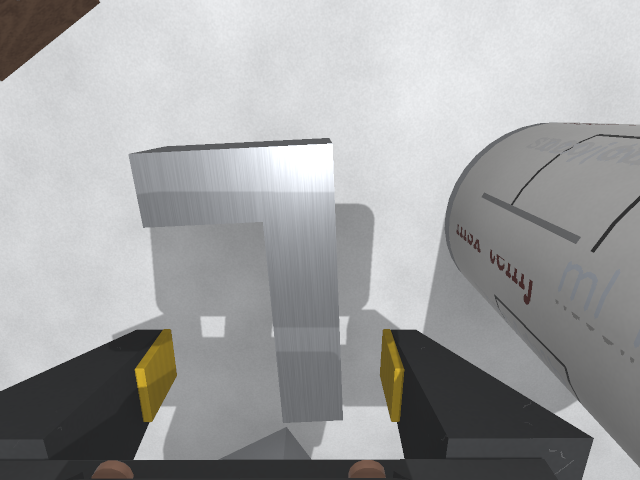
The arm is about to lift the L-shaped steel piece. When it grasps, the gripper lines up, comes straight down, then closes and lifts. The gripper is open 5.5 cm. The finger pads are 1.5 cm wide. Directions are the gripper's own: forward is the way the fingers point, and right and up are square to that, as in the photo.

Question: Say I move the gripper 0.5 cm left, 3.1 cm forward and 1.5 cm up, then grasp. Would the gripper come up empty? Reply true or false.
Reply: false

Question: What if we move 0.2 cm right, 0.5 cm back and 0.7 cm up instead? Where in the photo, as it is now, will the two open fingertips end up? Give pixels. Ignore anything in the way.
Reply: [174, 338] and [395, 339]

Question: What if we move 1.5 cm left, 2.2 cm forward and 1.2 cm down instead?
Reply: [155, 345] and [322, 345]
